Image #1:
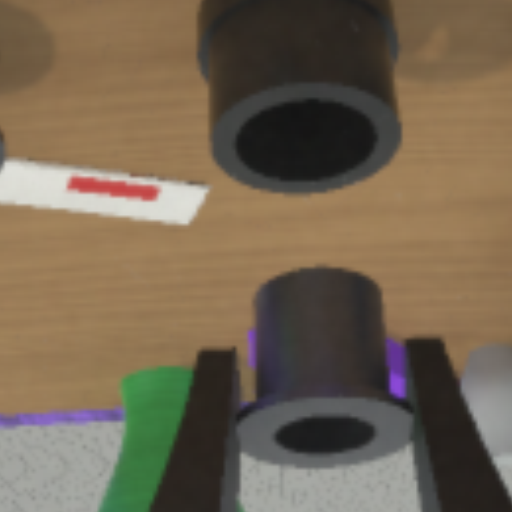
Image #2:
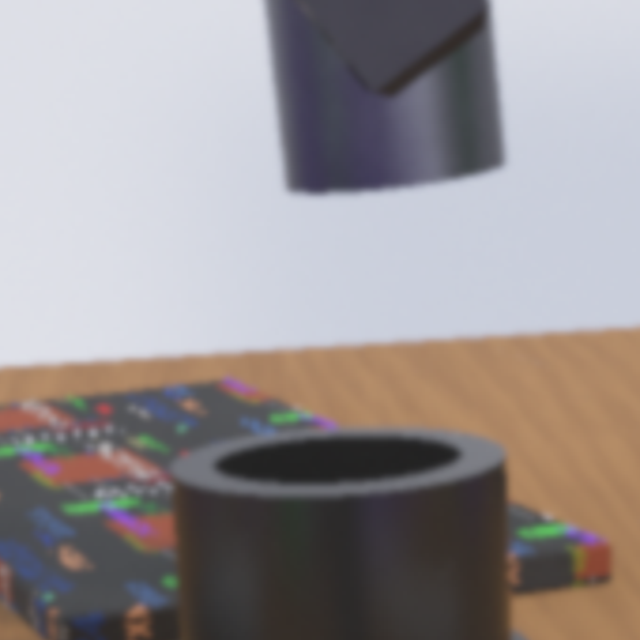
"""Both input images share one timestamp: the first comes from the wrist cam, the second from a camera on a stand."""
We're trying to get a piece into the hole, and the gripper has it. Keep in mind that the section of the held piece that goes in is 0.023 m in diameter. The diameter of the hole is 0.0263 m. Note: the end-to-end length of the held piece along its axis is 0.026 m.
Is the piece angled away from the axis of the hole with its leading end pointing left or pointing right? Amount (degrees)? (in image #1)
1° right
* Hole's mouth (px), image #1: (306, 143)
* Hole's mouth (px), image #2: (337, 458)
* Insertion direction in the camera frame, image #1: [-0.05, -0.95, 0.32]
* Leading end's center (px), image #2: (395, 175)
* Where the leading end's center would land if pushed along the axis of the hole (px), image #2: (406, 454)
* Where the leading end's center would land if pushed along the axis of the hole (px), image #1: (306, 165)
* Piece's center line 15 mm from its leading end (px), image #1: (322, 377)
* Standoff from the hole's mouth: 29.2 mm
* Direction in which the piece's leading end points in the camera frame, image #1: [-0.03, -0.92, 0.38]
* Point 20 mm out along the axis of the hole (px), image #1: (314, 235)
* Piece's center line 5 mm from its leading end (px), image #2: (389, 126)
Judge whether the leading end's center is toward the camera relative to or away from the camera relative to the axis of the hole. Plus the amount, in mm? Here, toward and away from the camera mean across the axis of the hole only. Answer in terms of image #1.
7.3 mm away
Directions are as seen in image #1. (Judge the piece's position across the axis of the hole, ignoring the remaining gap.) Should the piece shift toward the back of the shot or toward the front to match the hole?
Toward the front
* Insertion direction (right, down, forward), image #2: [0.06, 0.97, 0.25]
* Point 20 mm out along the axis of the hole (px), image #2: (328, 269)
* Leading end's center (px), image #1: (317, 301)
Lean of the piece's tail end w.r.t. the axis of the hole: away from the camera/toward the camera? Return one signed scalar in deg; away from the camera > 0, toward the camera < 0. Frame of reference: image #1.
-4
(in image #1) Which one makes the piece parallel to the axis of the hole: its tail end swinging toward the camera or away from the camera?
Away
